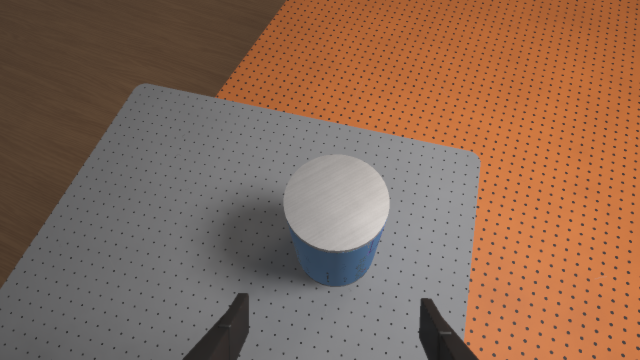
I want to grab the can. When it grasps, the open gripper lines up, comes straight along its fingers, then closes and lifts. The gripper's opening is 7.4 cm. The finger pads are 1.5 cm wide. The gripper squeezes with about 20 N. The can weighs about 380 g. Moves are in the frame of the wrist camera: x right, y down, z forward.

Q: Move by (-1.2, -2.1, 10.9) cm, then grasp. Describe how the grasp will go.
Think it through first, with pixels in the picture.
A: Open fingertips: (261, 231) and (362, 233)
Their height above the table: 8.8 cm
Way in: a finger hits the can at (366, 242).
Answer: A finger hits the can on the way in.

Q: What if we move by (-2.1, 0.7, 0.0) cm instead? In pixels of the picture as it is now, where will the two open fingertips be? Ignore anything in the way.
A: (200, 329) and (370, 334)

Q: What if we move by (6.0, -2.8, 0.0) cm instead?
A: (386, 249) and (559, 253)

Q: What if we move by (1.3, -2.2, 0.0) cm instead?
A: (278, 263) and (449, 267)

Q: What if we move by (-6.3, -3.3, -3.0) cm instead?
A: (56, 251) and (262, 256)

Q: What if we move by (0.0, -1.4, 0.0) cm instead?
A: (249, 280) and (419, 284)

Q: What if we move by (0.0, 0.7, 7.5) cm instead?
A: (271, 282) and (387, 285)
